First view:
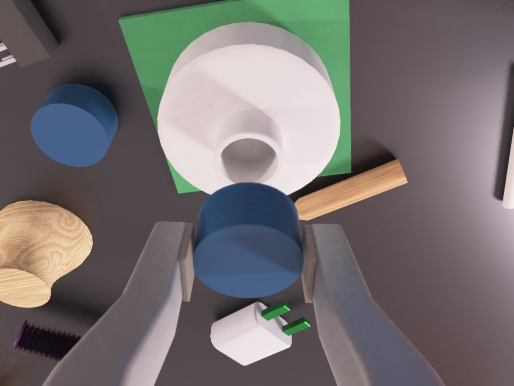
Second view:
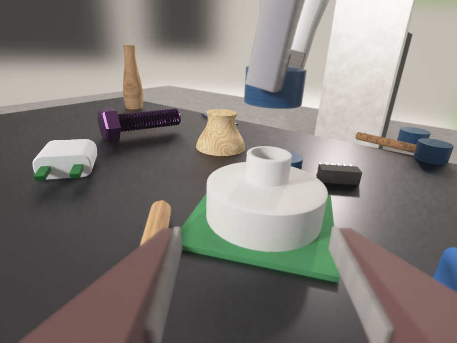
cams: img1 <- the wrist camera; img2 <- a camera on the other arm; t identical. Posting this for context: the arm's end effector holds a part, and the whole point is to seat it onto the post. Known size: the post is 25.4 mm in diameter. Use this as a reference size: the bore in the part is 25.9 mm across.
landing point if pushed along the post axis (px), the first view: [249, 165]
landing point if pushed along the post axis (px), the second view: [267, 152]
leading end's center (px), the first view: [248, 220]
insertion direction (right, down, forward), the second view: [-0.04, 0.91, 0.40]
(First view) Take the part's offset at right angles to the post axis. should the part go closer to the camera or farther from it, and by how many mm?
closer to the camera, 1.1 mm
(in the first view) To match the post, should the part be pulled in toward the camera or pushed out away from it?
Pulled in
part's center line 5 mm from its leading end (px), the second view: [273, 93]
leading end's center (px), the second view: [272, 102]
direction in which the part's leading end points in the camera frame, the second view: [-0.04, 0.91, 0.40]
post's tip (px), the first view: [248, 163]
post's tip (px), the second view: [269, 153]
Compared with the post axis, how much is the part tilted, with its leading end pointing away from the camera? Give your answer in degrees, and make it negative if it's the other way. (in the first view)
-0.1
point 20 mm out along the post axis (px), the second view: [273, 118]
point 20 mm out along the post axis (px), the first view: [248, 200]
